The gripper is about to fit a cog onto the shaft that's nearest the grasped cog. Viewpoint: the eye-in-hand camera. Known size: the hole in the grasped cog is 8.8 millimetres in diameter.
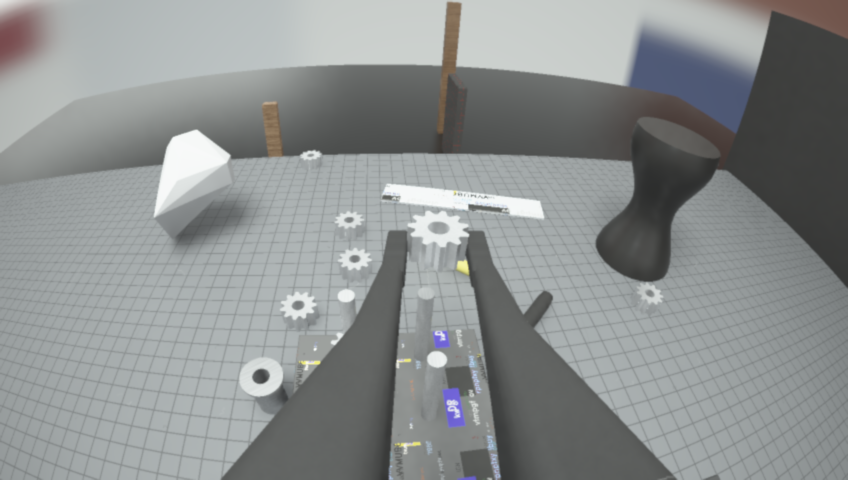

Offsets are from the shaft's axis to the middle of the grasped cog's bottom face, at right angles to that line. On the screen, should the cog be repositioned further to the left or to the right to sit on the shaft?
It should be repositioned further to the left.

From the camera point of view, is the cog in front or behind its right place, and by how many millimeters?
In front, 7 mm

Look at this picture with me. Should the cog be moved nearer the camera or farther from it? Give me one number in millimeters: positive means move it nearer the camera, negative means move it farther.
-7 mm
